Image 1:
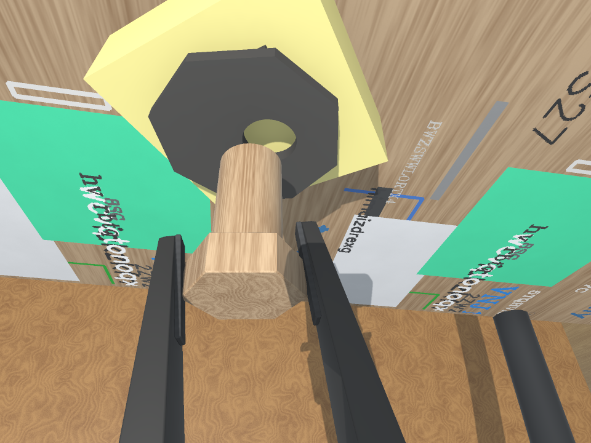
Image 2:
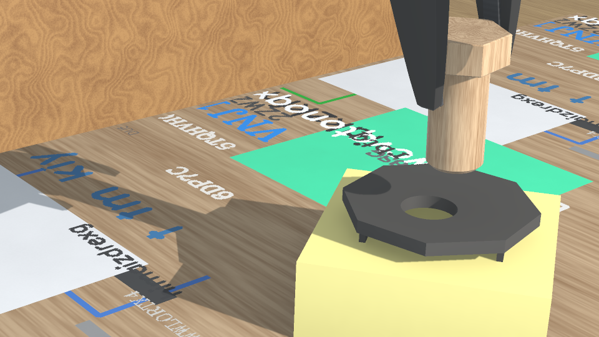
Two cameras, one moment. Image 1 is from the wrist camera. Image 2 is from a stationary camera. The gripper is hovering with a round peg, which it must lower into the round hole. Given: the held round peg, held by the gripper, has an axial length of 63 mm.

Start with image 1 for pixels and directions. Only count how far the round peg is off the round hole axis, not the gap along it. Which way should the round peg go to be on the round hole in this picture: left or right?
right

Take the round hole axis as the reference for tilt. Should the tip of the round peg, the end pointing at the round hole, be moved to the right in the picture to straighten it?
Yes

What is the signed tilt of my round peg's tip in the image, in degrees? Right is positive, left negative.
-3°

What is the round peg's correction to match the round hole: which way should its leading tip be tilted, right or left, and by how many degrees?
Right, 3 degrees

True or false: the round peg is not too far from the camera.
True

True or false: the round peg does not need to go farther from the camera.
False

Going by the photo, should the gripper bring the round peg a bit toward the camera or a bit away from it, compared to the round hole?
A bit away from the camera, 6.4 mm.
